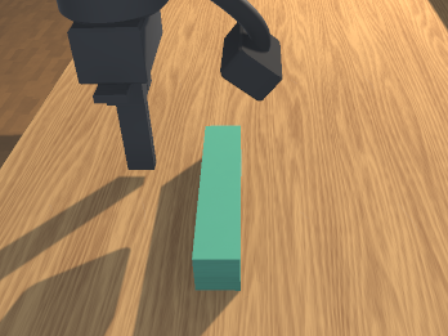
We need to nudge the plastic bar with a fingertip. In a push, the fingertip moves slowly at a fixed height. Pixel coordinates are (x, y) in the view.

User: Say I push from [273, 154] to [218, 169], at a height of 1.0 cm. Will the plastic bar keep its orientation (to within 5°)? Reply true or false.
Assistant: false
